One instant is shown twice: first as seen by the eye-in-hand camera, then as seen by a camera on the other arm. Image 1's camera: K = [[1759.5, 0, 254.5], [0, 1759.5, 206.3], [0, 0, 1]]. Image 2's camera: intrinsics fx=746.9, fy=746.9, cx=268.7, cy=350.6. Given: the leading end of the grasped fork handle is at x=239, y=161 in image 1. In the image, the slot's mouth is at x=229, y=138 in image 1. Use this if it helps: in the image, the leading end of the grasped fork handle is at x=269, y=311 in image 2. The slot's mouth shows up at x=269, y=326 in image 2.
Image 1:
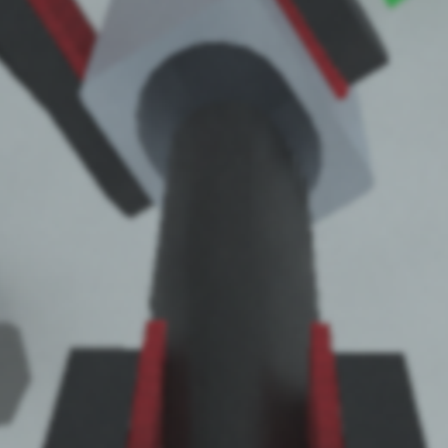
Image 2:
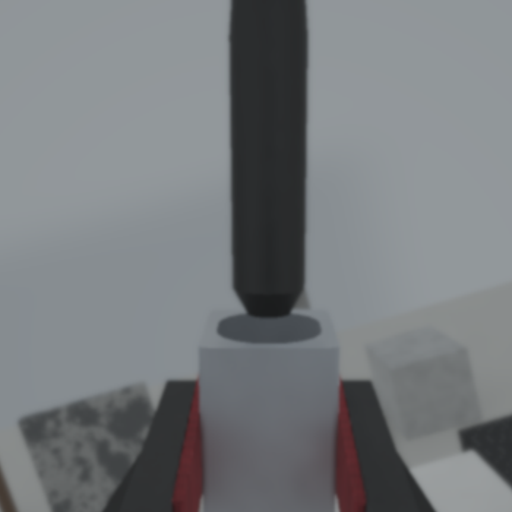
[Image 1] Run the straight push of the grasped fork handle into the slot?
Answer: Not yet. Twist the grasped fork handle 3° anticlockwise, as seen from its rear end. Then guide it straight in.
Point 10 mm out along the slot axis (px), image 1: x=227, y=175
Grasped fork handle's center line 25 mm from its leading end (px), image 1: x=237, y=266
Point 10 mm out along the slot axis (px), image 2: x=269, y=257
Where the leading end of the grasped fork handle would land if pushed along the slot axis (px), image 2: x=269, y=323
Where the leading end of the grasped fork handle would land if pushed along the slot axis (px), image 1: x=239, y=154

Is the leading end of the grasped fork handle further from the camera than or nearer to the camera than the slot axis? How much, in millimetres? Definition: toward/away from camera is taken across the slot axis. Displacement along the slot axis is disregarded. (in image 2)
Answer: 2 mm further

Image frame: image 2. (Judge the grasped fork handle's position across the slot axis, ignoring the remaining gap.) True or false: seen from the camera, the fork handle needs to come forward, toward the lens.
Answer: True
